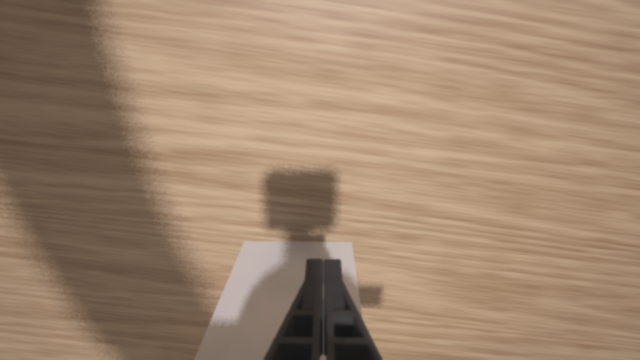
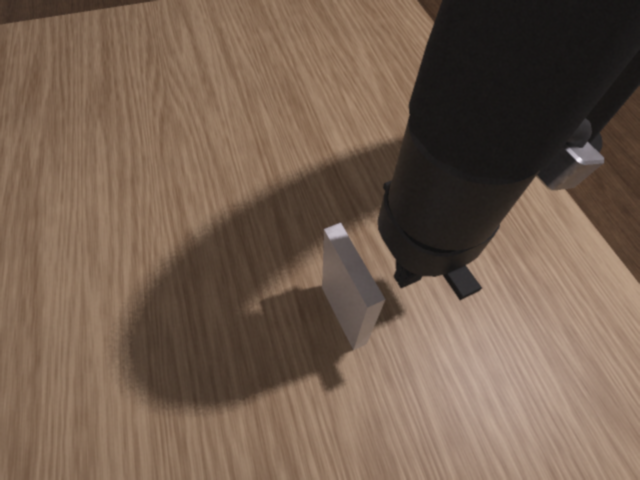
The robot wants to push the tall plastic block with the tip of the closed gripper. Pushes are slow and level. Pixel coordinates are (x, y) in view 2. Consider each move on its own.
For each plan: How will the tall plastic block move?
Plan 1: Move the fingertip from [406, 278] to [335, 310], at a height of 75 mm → It starts to tip over.
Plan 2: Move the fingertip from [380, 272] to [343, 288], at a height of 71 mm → It starts to tip over.
